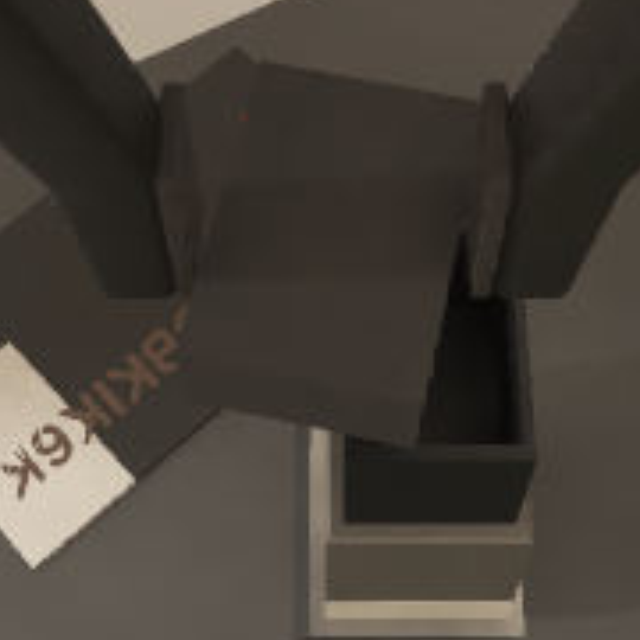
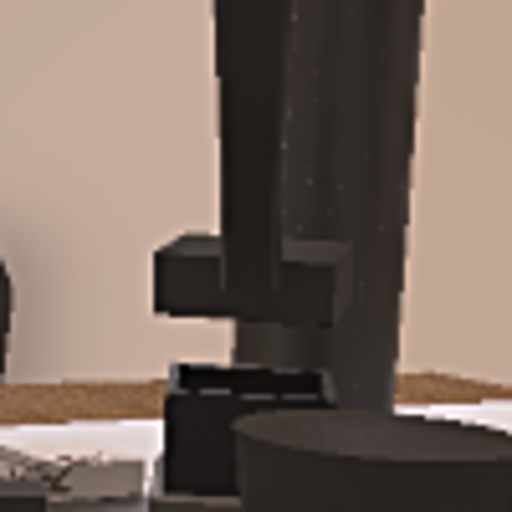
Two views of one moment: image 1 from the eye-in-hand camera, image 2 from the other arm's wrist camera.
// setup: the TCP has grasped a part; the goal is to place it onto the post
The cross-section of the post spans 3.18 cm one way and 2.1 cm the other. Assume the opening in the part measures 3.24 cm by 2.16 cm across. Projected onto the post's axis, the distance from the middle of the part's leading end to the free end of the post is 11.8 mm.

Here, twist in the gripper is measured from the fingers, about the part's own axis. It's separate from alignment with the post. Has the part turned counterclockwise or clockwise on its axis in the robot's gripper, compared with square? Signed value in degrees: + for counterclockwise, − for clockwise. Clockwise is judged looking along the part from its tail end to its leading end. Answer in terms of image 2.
-13

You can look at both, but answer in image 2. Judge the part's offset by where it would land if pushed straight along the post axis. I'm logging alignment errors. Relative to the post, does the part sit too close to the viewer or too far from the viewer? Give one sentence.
It sits too far from the viewer.

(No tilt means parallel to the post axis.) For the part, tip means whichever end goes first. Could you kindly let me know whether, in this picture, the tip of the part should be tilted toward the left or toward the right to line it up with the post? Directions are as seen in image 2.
The tip should be tilted toward the left.

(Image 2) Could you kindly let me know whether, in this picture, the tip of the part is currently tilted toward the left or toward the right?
The tip is tilted toward the right.

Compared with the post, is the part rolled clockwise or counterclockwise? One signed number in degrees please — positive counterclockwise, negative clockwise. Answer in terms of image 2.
-13

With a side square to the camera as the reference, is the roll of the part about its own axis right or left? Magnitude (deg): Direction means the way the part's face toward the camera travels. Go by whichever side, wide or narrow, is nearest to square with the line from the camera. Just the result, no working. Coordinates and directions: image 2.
left, 12 degrees
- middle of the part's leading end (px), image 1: [337, 278]
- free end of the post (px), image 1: [435, 331]
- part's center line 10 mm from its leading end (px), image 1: [337, 232]
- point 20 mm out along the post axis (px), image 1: [448, 239]
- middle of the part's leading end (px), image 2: [255, 308]
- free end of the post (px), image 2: [251, 380]
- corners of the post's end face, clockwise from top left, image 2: [170, 361], [330, 371], [337, 401], [165, 390]
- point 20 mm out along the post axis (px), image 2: [258, 278]
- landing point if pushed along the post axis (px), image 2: [252, 365]
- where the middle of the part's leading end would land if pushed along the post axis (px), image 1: [336, 330]
